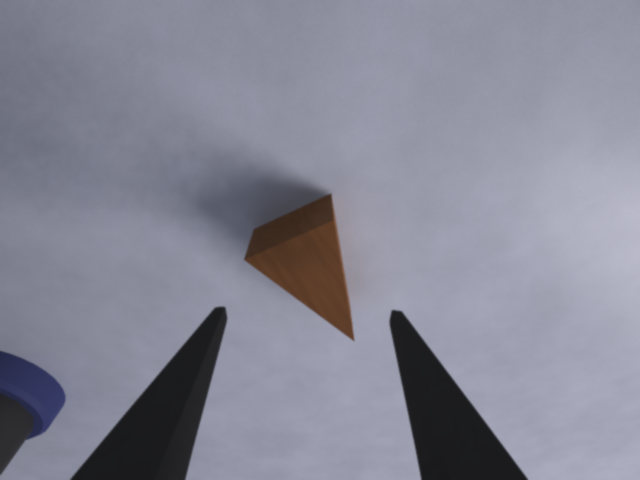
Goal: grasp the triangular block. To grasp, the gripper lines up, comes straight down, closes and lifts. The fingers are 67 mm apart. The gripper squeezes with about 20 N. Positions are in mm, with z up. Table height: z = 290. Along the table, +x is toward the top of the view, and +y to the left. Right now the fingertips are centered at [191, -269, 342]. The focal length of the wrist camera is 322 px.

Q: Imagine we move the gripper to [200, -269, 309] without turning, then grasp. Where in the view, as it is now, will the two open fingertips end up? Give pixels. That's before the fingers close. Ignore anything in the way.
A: [240, 247] and [379, 251]

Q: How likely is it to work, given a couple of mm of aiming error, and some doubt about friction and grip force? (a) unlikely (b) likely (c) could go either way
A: b
